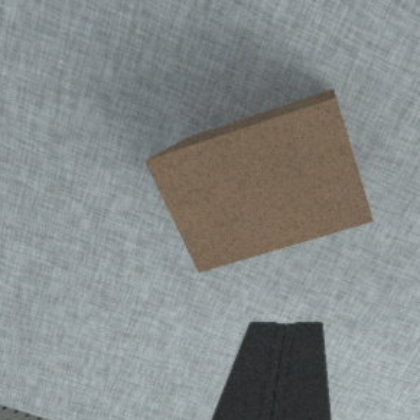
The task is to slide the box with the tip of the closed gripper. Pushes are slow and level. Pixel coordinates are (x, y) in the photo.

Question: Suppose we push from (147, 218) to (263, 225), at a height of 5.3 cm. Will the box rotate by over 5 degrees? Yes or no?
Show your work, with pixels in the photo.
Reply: In the photo, it goes mostly right.
The center of mass is at (270, 175). Projected to the push's height, it's at (265, 184).
The push's line passes below the center of mass.
Pushing right, below the center of mass, turns it counterclockwise.
Answer: Yes
